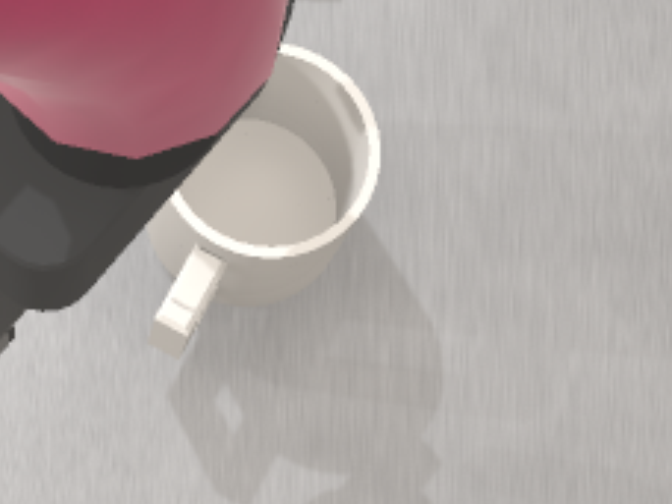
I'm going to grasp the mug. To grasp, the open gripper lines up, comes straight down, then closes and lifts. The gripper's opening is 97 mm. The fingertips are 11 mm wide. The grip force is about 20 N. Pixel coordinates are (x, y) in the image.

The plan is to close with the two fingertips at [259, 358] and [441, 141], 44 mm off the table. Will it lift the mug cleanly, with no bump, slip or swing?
No.
